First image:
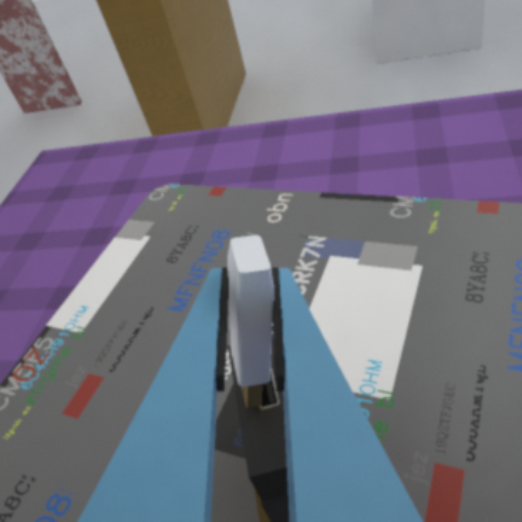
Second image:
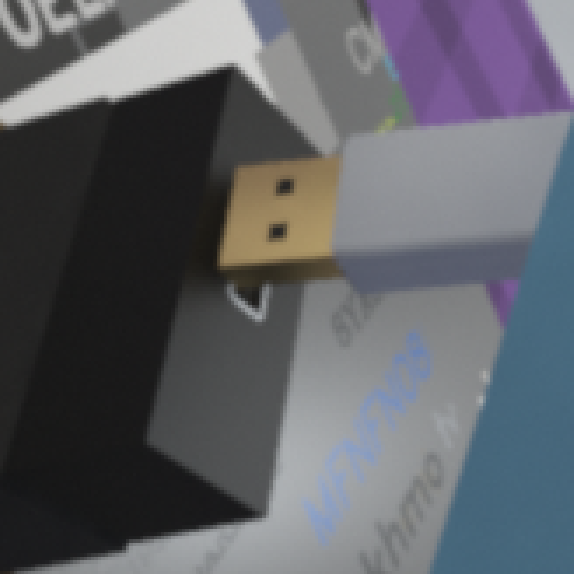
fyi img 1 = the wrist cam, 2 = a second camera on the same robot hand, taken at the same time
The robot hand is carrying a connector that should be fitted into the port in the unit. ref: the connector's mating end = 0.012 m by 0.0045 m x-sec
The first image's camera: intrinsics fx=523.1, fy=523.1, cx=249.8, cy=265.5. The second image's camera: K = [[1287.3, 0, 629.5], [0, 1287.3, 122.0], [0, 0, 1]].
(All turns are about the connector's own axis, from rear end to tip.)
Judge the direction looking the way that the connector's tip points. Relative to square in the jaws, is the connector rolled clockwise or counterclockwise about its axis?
Counterclockwise
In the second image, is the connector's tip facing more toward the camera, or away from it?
Away
